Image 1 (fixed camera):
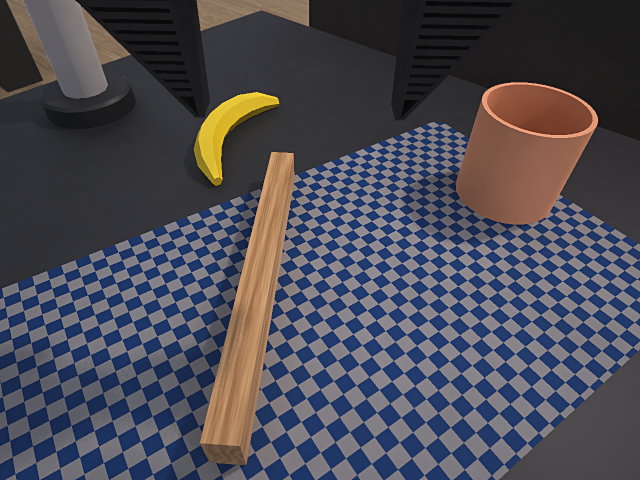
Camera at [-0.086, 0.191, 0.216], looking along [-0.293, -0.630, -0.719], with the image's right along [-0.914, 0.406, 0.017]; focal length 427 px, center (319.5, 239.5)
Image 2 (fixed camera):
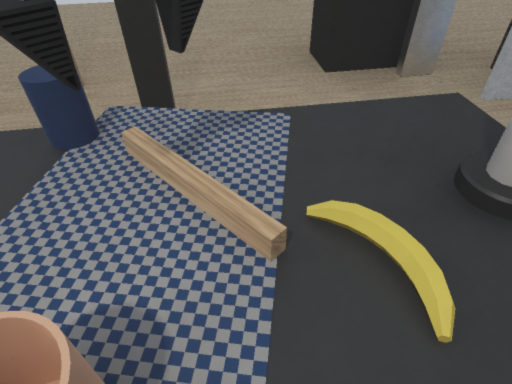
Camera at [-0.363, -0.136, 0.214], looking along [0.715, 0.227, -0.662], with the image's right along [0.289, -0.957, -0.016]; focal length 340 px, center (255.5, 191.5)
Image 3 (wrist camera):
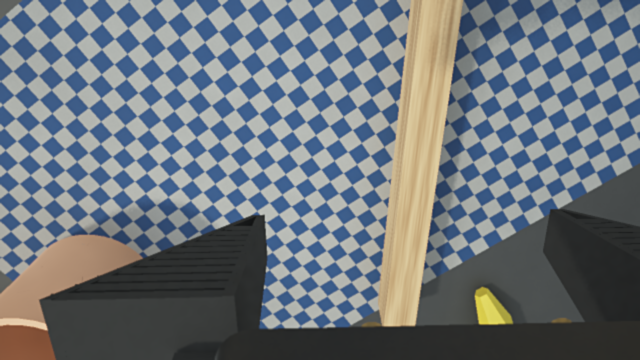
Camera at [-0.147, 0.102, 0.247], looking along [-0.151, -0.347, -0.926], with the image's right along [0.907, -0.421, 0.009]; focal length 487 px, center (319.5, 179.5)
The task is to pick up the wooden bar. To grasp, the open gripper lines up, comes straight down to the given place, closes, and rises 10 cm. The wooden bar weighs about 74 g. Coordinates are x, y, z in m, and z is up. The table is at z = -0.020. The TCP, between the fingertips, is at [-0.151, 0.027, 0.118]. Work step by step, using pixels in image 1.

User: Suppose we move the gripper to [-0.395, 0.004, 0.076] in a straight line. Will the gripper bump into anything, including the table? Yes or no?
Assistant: Path of the gripper's tip: [300, 110] to [602, 83]
Height above the table: 0.138 m to 0.096 m
Nothing is in the way.
Answer: No
